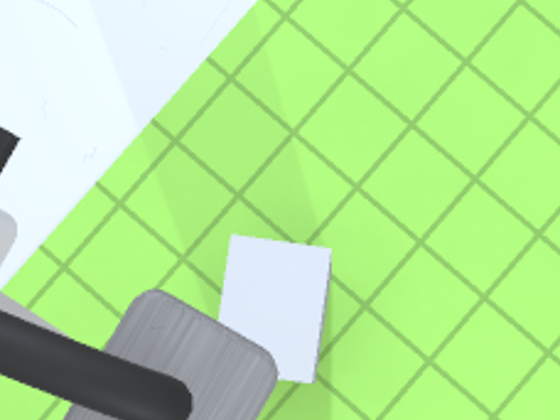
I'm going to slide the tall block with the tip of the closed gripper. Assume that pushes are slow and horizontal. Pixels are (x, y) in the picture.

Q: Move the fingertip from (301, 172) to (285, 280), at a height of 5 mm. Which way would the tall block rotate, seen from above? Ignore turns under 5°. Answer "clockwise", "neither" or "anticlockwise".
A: neither
